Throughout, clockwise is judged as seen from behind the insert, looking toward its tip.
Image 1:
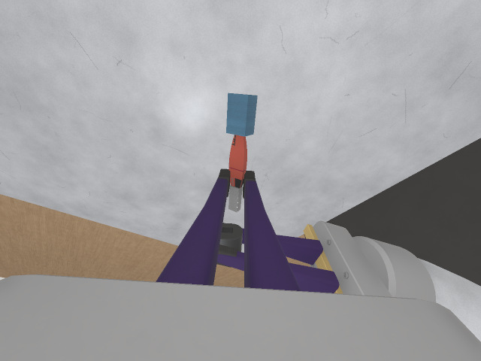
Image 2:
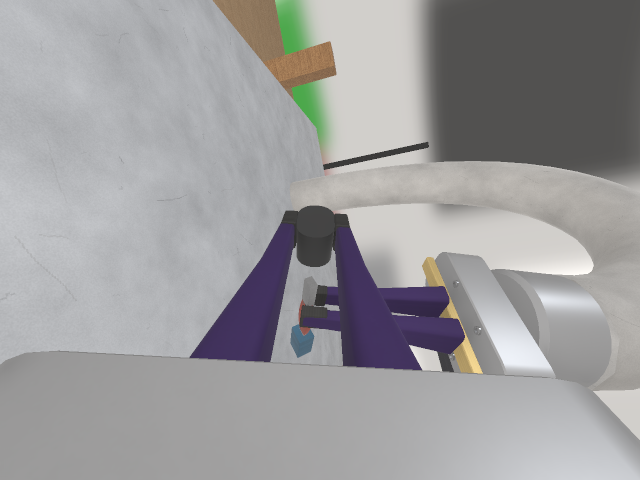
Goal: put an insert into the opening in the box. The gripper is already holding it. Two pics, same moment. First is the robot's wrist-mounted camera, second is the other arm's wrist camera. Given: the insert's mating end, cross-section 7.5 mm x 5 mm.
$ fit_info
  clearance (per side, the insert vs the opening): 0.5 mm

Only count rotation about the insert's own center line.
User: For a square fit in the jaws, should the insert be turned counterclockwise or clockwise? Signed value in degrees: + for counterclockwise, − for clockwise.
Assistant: 31

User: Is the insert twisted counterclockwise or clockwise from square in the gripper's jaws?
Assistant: clockwise
